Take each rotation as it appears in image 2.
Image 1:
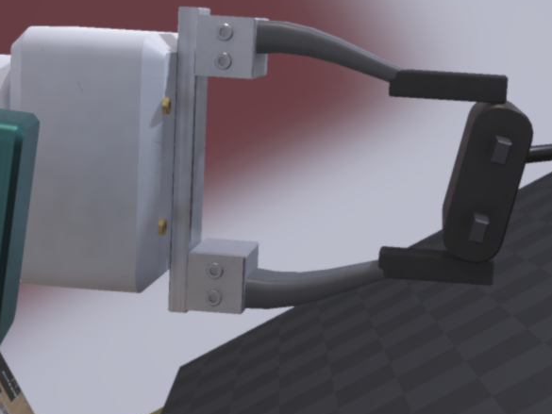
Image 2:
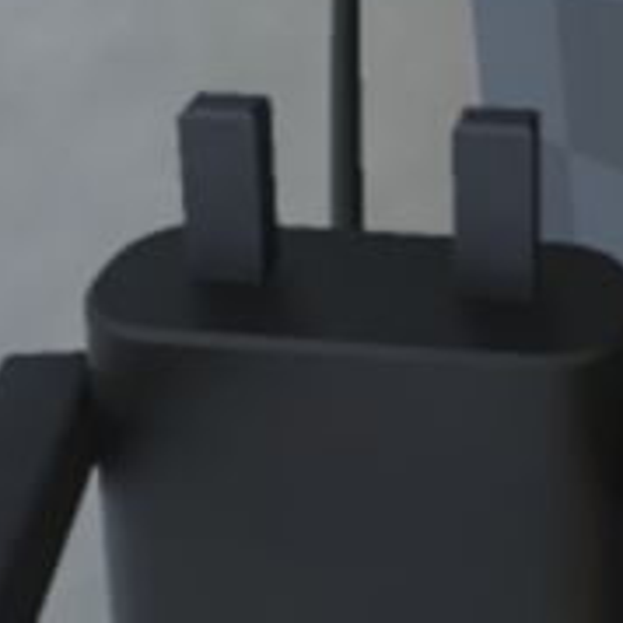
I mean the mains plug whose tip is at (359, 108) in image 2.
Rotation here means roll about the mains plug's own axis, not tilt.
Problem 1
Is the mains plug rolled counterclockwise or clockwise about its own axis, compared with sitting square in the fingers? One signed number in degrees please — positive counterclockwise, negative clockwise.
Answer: -12

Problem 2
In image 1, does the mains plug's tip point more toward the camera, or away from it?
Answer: toward
